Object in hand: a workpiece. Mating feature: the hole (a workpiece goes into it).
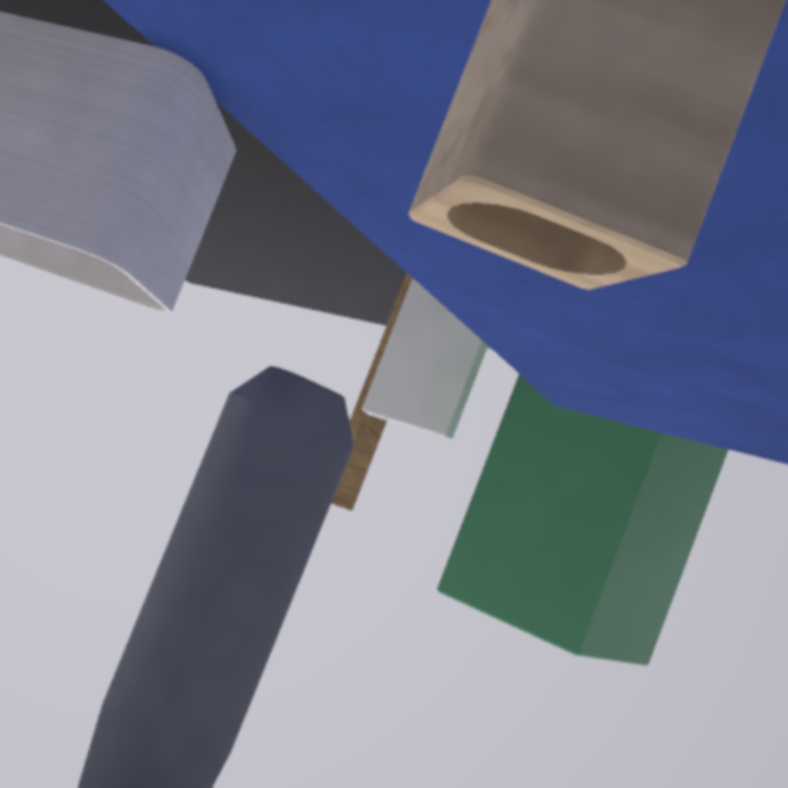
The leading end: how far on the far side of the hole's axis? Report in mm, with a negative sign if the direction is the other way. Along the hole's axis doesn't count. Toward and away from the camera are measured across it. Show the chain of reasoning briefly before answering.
Leading end at (307, 381), hole at (533, 240)
Gap along the axis ≈ 22.9 mm
Pushed straight in, it lands at (391, 166)
Its miss has a component of 32.7 px to the near side
Scale that way ≈ 3.63 px/mm
Offset = 32.7 / 3.63 = 9.0 mm
Answer: -9.0
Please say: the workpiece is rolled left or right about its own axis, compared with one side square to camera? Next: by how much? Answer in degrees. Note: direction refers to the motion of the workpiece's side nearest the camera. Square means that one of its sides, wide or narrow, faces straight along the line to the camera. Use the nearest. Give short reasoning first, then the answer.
Across its leading end, its midline runs from (273, 366) to (339, 397)
Square to the camera, that would run from (267, 366) to (347, 397)
So it's rolled about 32° right
Answer: 32° right
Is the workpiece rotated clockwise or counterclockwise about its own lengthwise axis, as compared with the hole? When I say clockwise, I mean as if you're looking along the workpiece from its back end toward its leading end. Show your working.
Across its leading end, its midline runs from (273, 366) to (339, 397)
Matched to the hole, that would run from (268, 365) to (345, 397)
So it's rolled about 20° clockwise
Answer: Clockwise
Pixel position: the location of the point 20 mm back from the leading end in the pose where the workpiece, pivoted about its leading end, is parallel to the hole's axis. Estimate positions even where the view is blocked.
(232, 572)
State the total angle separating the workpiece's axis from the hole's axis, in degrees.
1
